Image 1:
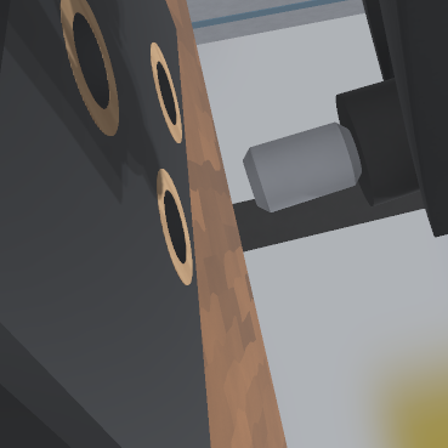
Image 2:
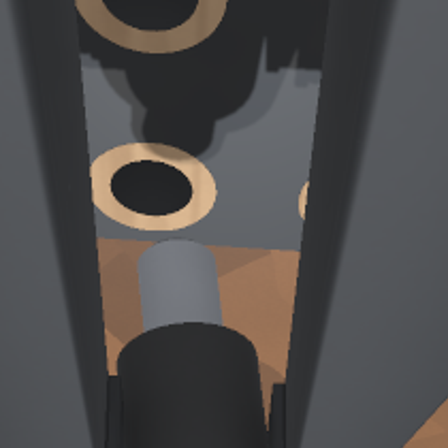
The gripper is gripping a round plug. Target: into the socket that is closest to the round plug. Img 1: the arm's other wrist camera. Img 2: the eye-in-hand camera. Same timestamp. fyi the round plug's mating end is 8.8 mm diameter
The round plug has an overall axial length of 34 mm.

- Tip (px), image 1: [249, 183]
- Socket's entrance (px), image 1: [175, 226]
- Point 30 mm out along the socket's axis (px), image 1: [407, 173]
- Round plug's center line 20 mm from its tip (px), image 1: [396, 137]
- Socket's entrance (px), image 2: [151, 188]
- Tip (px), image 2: [175, 254]
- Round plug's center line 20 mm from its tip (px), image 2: [192, 411]
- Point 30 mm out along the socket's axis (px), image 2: [145, 418]
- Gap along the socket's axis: 9.9 mm
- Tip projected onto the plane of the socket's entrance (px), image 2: [177, 180]
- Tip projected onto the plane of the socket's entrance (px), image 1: [170, 201]

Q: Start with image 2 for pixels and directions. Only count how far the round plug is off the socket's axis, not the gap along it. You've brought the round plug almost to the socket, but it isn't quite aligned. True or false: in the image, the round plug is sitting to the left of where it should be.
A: False

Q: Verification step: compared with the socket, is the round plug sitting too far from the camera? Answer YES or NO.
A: NO

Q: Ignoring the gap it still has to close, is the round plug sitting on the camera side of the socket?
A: Yes

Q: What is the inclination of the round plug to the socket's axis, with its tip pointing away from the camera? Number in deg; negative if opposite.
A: 0

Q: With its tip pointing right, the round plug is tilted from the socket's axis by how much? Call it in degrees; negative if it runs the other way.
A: -6

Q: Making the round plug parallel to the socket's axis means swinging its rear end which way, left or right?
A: Left
